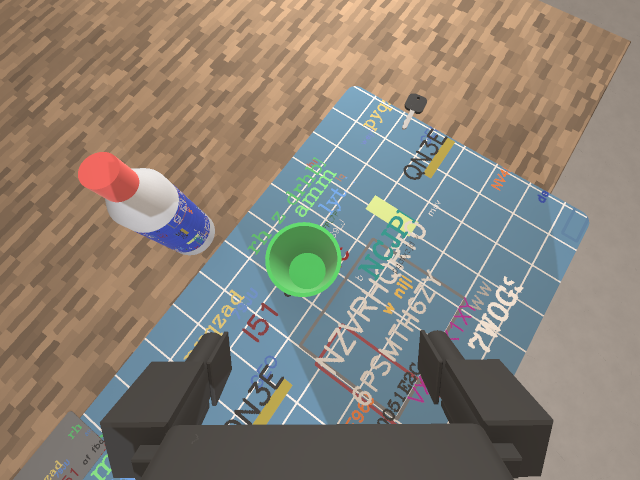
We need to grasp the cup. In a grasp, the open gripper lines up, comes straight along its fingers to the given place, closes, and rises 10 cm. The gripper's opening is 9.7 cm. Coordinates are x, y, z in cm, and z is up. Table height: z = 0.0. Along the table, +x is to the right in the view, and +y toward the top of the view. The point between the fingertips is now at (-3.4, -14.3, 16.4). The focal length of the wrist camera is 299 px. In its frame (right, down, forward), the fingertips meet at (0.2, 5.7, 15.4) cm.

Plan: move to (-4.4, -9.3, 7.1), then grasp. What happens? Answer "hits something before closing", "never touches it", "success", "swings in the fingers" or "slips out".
slips out

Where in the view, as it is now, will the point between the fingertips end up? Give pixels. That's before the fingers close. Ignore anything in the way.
(312, 278)

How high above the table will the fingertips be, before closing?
7.1 cm

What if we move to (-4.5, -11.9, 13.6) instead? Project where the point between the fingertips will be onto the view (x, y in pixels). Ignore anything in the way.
(307, 304)

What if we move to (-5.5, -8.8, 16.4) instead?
(287, 244)

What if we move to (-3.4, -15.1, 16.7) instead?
(324, 366)

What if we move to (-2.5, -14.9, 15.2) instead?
(341, 359)
